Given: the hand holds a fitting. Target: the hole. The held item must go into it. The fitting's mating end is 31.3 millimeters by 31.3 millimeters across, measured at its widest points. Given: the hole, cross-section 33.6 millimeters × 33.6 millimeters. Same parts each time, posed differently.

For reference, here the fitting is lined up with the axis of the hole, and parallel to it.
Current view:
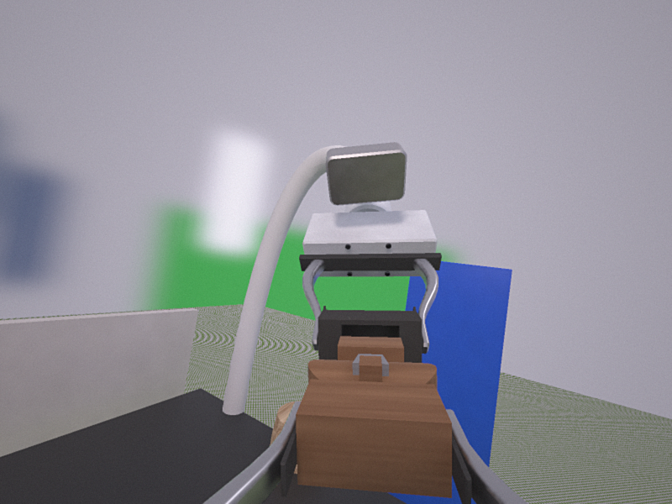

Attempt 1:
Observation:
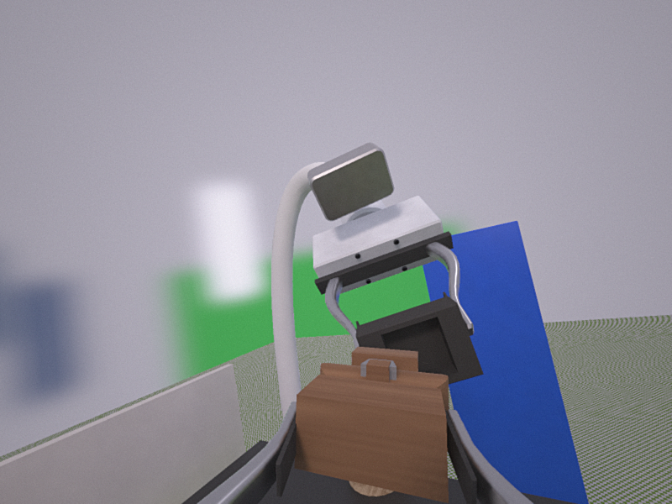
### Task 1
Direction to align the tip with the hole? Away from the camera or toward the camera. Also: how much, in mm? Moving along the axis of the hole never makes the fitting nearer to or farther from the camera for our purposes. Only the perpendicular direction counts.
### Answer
3 mm toward

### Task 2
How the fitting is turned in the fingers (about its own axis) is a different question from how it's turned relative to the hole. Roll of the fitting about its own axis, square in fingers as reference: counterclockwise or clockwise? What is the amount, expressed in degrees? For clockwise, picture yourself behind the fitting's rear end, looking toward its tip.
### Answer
0.8° clockwise

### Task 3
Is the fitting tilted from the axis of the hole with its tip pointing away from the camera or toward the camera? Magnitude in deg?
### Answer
11.4° away

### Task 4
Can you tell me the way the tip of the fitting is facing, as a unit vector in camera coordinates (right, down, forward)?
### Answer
[0.29, 0.11, 0.95]

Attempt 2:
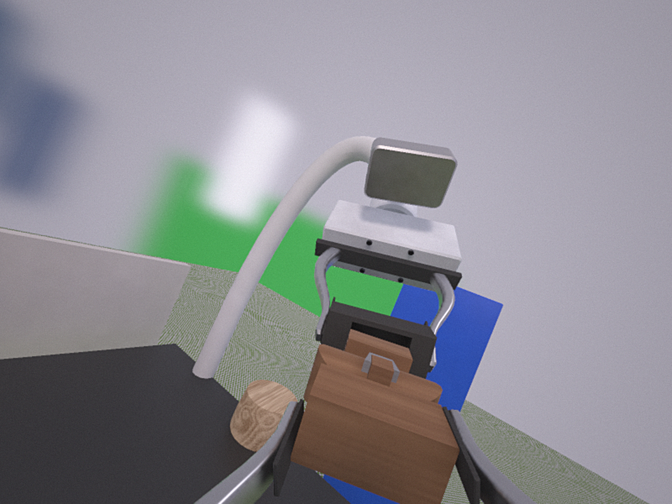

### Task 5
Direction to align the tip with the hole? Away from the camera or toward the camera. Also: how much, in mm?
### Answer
1 mm toward

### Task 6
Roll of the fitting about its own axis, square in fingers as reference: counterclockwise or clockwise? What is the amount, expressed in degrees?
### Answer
17.8° clockwise

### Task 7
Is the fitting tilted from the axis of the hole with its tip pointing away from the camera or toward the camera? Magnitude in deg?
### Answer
0.0°

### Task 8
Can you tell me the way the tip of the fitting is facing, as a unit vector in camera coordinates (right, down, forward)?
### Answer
[0.12, -0.05, 0.99]

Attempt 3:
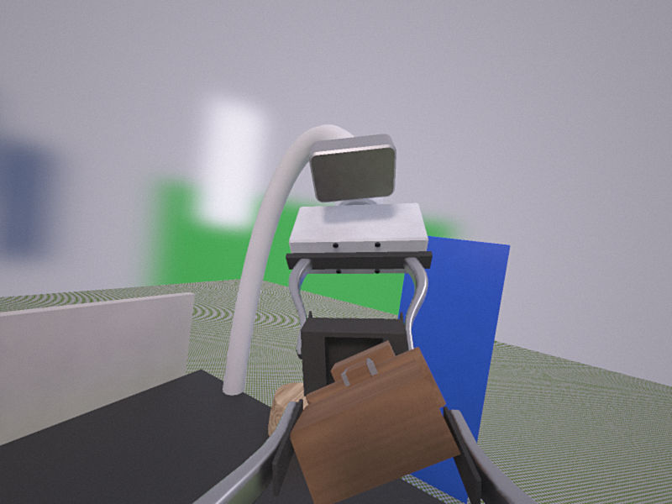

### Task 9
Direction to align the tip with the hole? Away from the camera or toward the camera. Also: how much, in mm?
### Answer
0 mm

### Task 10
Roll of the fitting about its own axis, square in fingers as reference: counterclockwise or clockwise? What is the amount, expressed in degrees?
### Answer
24.5° counterclockwise

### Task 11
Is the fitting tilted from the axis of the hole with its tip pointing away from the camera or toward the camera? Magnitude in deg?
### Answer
16.0° away

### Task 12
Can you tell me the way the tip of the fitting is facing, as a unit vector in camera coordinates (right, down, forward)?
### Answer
[0.15, 0.13, 0.98]

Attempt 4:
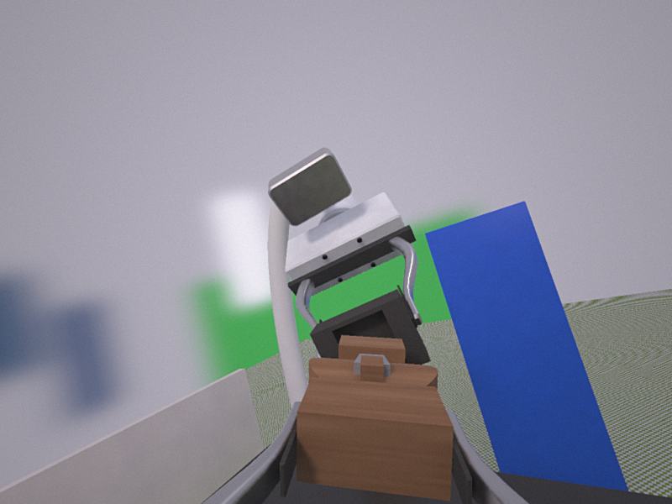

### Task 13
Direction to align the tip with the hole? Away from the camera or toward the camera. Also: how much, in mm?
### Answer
2 mm toward

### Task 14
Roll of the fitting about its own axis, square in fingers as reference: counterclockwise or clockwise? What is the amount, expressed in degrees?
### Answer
2.2° clockwise

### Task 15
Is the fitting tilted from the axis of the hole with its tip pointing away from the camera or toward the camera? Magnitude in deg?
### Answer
1.4° away

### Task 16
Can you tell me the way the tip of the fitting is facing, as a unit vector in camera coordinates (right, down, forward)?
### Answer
[0.12, -0.05, 0.99]

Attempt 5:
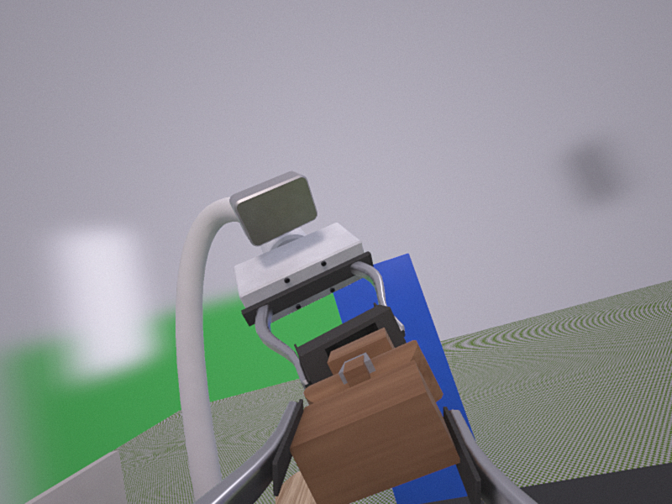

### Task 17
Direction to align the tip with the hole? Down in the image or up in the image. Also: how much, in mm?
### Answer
2 mm down

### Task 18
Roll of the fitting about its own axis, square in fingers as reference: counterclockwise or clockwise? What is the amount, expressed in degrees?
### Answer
25.9° counterclockwise

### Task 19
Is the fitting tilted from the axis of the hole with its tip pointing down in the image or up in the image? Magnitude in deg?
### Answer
8.9° up

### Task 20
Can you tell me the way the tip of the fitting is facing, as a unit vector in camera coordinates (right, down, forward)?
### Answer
[0.12, -0.05, 0.99]

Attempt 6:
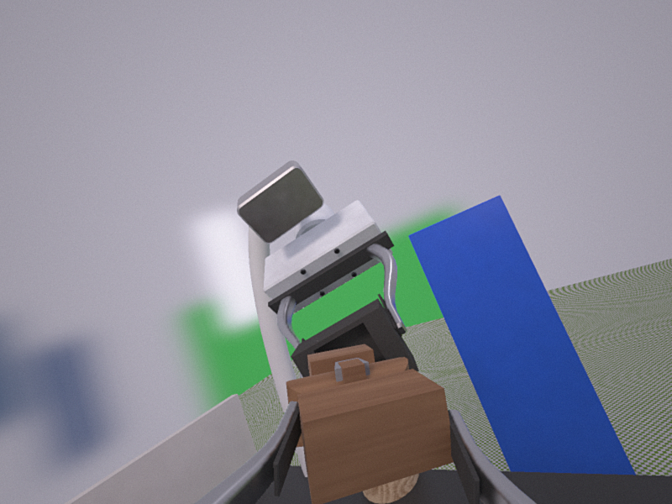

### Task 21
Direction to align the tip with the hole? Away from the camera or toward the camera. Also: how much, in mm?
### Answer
5 mm toward

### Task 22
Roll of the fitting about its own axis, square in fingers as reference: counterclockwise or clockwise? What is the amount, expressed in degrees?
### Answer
7.8° counterclockwise

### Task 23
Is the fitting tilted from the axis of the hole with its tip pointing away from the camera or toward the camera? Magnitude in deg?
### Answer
13.1° away

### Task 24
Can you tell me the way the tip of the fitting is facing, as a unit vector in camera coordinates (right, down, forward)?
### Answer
[-0.21, 0.12, 0.97]

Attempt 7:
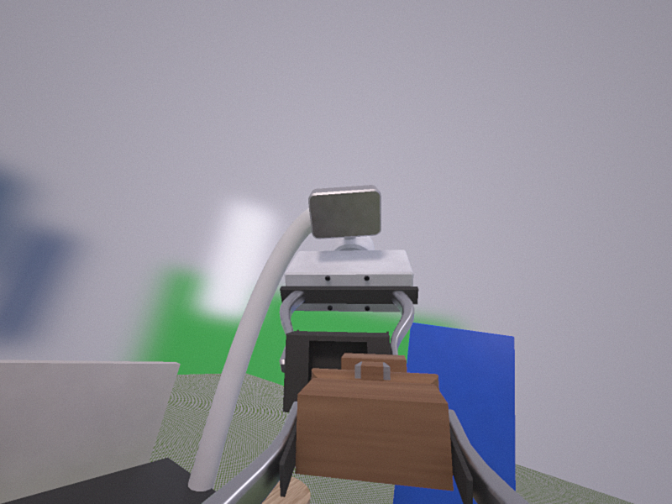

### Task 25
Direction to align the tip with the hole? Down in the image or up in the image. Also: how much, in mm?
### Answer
4 mm up

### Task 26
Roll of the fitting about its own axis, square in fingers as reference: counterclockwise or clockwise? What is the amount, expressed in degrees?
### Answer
0.0°

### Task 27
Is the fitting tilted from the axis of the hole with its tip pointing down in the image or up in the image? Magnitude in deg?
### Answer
0.1° up

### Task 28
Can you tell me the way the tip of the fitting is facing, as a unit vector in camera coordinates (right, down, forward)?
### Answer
[0.16, 0.19, 0.97]
